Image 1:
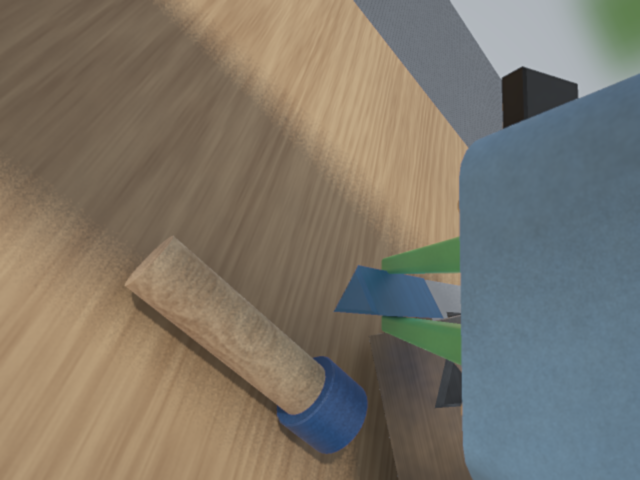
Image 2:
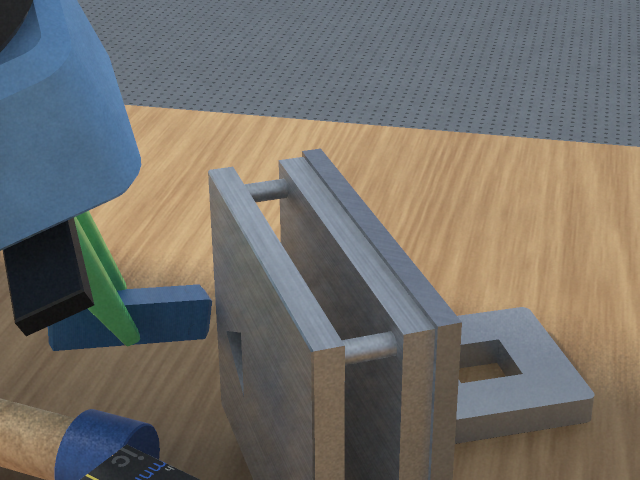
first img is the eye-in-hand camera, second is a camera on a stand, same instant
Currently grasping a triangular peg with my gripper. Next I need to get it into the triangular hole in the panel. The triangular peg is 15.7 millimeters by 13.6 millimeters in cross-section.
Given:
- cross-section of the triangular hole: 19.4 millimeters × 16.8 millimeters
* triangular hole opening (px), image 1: [455, 388]
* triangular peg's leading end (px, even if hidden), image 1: [424, 303]
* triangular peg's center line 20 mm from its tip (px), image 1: [396, 301]
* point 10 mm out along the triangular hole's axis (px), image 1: [441, 394]
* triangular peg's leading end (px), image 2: [208, 307]
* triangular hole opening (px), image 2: [236, 353]
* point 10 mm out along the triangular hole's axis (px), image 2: [198, 360]
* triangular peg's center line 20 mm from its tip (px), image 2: [135, 312]
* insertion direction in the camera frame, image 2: [0.95, -0.15, 0.26]
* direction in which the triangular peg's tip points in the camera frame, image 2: [0.96, -0.06, 0.26]
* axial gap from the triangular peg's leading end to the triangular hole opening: 0.6 mm
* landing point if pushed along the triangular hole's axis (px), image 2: [210, 306]
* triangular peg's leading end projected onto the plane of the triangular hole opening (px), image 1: [425, 303]
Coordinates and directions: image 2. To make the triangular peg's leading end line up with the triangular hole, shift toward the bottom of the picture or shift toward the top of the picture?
down
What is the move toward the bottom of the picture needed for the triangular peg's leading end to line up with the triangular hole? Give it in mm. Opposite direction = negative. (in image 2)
13.3
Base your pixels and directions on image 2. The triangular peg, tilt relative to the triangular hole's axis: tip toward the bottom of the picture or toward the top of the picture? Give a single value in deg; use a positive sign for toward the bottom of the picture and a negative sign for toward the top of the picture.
6
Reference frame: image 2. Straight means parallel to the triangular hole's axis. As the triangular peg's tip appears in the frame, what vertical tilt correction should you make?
Tip tilted up
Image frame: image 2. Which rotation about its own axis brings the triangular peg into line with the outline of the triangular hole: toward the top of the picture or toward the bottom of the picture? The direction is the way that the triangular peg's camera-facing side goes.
up
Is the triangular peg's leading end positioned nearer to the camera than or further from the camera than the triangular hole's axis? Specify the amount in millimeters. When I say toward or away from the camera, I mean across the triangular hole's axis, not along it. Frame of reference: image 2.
further, 26.4 mm
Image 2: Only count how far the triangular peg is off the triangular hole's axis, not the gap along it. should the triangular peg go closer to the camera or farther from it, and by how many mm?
closer to the camera, 26.4 mm
